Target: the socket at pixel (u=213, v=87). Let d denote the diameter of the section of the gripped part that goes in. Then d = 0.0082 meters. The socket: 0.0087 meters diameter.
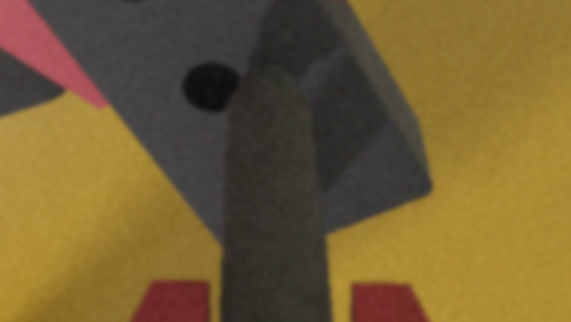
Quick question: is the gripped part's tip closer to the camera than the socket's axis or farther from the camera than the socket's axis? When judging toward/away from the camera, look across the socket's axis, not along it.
closer
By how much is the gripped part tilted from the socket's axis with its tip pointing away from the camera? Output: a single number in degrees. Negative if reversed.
1
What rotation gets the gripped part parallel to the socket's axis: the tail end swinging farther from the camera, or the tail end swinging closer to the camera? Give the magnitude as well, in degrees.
farther, 1°
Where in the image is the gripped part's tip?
(267, 88)
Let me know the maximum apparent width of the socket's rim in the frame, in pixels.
62 px
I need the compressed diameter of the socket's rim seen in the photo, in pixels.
50 px
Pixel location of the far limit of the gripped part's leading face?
(266, 112)
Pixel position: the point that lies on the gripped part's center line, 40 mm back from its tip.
(273, 312)
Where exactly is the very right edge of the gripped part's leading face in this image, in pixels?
(296, 89)
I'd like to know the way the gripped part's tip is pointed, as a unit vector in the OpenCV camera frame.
[0.01, -0.52, 0.85]
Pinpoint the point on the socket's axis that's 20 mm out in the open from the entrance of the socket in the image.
(208, 184)
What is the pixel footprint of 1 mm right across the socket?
7.2
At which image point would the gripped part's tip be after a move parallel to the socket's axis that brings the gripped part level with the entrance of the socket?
(267, 78)
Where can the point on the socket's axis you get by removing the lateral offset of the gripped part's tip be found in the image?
(212, 98)
